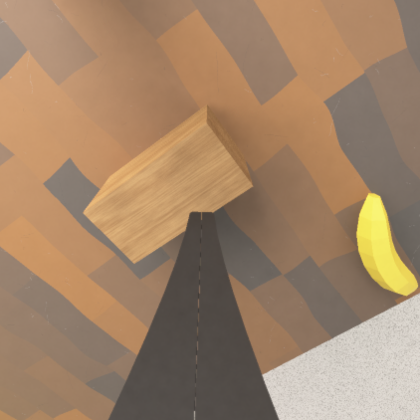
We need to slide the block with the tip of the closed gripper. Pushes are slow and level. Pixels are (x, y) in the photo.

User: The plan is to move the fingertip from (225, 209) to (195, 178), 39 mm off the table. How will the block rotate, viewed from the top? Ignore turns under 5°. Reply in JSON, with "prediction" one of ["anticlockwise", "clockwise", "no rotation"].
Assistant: {"prediction": "anticlockwise"}
